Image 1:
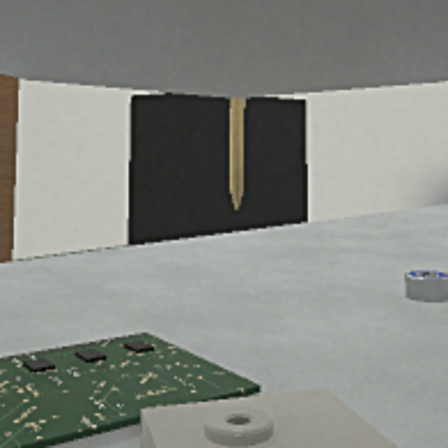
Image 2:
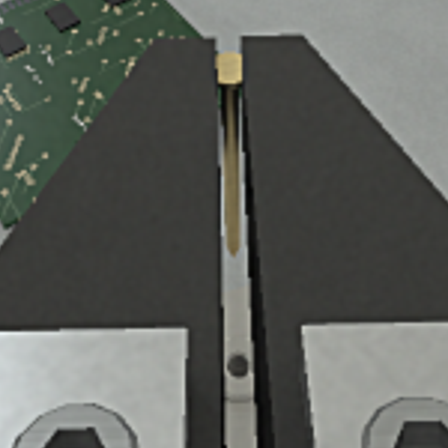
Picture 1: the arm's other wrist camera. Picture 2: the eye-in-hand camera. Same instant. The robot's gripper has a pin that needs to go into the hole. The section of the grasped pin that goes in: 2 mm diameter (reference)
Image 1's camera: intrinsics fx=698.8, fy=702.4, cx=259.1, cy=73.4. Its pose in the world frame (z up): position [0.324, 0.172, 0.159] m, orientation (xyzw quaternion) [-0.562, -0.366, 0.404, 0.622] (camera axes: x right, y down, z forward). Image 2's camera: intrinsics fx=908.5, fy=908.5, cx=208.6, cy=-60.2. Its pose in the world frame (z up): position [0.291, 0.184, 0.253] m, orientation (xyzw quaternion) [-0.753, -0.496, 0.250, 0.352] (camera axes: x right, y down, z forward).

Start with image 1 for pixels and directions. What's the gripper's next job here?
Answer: It's lined up and straight, so push it straight in.
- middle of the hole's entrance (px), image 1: [239, 418]
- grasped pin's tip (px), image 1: [236, 209]
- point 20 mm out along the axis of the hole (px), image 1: [239, 268]
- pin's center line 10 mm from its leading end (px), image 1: [237, 138]
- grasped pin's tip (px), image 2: [233, 257]
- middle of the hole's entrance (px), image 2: [238, 365]
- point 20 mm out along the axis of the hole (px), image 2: [237, 291]
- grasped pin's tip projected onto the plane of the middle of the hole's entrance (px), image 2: [235, 364]
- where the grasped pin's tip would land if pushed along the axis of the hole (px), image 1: [235, 418]
